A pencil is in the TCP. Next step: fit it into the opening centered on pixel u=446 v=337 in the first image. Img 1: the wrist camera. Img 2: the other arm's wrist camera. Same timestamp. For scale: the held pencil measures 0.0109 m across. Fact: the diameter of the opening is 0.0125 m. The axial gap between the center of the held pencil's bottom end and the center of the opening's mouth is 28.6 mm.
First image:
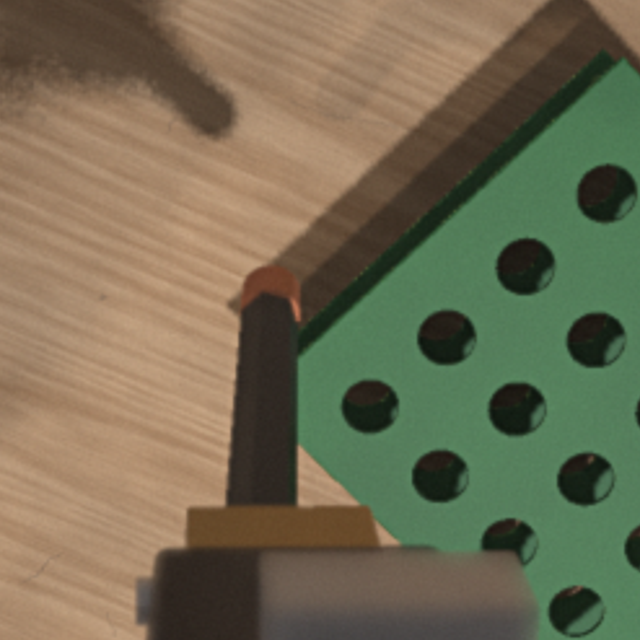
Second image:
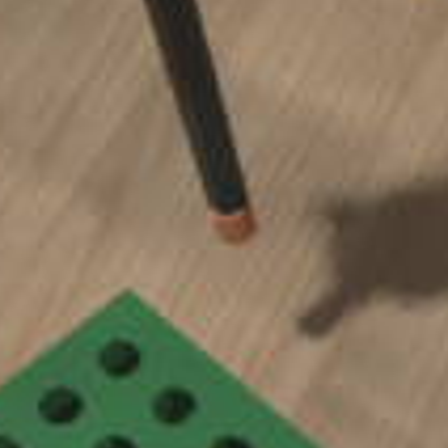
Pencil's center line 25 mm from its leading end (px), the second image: (218, 166)
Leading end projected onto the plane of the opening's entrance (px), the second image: (237, 297)
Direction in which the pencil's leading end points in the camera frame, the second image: [0.17, 0.45, 0.88]
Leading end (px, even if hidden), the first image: (270, 288)
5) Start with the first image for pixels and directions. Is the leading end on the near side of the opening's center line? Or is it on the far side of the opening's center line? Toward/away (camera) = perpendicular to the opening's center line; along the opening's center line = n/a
Near side
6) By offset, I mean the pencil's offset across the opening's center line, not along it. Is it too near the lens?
Yes
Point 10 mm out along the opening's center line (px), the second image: (173, 386)
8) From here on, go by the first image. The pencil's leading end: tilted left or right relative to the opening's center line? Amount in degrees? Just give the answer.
3° right
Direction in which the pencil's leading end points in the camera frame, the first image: [0.04, -0.44, 0.90]
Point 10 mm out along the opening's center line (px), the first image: (452, 351)
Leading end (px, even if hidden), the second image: (237, 231)
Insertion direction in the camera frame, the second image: [-0.03, 0.45, 0.89]
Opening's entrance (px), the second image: (174, 406)
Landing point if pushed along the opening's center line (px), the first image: (272, 254)
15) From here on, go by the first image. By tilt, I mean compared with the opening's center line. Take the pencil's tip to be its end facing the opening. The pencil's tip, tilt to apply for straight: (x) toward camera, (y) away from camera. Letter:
y
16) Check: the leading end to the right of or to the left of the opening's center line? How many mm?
32.4 mm left
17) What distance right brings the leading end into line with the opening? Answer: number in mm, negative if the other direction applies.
32.4
